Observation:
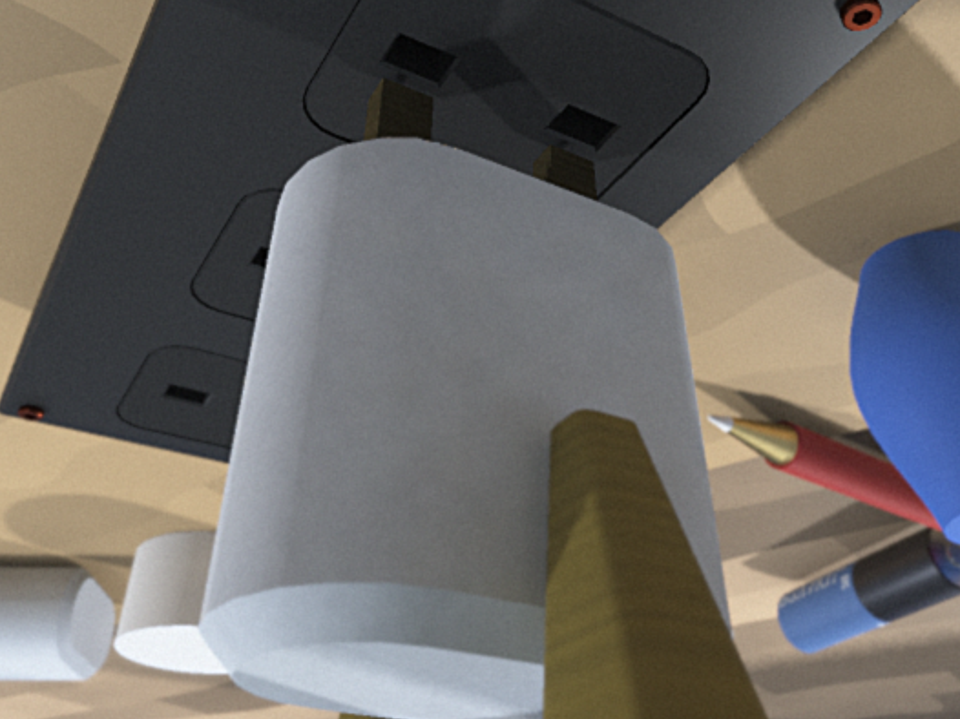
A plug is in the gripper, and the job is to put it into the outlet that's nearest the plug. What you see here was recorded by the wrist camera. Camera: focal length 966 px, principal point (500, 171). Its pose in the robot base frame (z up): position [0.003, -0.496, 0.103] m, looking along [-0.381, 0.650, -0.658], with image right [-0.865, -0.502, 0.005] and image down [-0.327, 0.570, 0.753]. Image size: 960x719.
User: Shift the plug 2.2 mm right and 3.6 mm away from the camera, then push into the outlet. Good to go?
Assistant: Not yet. That move goes the wrong way. Shift the plug 2.2 mm right and 3.6 mm toward the camera. Then guide it straight in.

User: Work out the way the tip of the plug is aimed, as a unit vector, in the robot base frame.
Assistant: [0.00, 0.00, -1.00]

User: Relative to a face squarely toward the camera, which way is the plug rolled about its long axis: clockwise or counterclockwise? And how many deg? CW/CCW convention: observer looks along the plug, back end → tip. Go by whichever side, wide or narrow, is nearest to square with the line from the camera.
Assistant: clockwise, 29 degrees

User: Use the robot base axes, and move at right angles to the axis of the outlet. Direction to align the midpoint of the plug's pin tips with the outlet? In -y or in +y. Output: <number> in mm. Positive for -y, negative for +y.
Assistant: +4.3

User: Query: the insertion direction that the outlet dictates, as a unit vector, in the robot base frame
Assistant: [0.00, 0.00, -1.00]
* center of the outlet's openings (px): (503, 96)
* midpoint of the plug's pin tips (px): (485, 128)
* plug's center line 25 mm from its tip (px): (483, 306)
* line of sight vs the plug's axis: 46 degrees
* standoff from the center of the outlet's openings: 1.8 mm
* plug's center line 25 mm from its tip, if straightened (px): (483, 306)
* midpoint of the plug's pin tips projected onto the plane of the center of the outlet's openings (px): (485, 117)
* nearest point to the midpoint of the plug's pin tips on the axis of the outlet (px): (503, 106)
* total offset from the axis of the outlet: 4.3 mm
